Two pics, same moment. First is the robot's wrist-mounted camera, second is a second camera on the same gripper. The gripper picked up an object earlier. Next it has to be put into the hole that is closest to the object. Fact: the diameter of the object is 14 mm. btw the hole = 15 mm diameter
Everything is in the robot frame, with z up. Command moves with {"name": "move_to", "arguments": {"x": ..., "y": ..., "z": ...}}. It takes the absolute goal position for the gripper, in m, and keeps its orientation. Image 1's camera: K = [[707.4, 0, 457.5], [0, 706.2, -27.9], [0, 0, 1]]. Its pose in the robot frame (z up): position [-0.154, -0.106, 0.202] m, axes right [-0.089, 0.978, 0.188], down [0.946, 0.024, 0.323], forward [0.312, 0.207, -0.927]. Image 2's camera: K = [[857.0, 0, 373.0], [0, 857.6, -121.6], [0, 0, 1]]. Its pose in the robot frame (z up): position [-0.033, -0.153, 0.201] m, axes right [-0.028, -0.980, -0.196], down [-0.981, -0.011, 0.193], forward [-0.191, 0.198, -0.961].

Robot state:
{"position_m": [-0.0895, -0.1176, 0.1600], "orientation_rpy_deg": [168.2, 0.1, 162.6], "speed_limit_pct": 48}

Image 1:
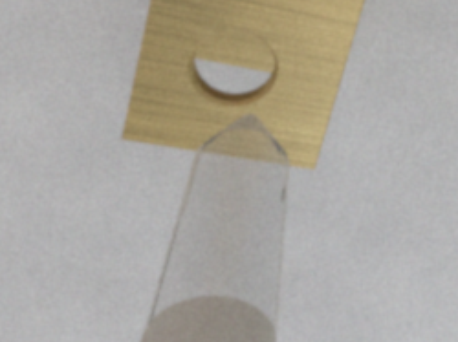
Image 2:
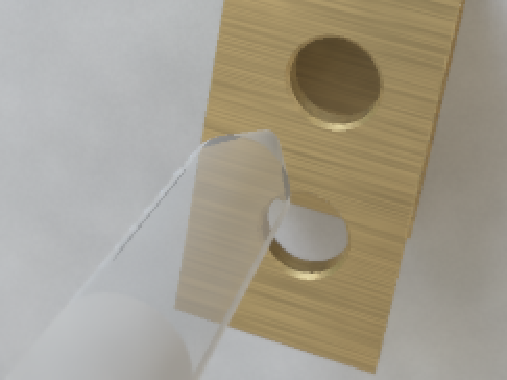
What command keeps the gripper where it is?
{"name": "move_to", "arguments": {"x": -0.0895, "y": -0.1176, "z": 0.1600}}
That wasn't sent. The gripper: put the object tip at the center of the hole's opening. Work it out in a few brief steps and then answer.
Now at [-0.0895, -0.1176, 0.1600]
Move by [-0.0001, -0.0045, -0.0200]
x: -0.0895 - 0.0001 = -0.0896
y: -0.1176 - 0.0045 = -0.1221
z: 0.1600 - 0.0200 = 0.1400
Answer: {"name": "move_to", "arguments": {"x": -0.0896, "y": -0.1221, "z": 0.1400}}
